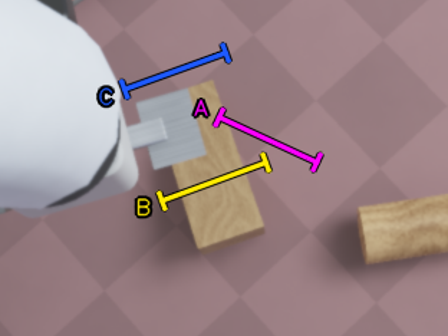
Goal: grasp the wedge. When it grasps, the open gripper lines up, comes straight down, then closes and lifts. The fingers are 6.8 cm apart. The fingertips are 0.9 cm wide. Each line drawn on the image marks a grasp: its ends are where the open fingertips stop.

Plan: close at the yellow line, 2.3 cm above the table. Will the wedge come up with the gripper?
Yes.
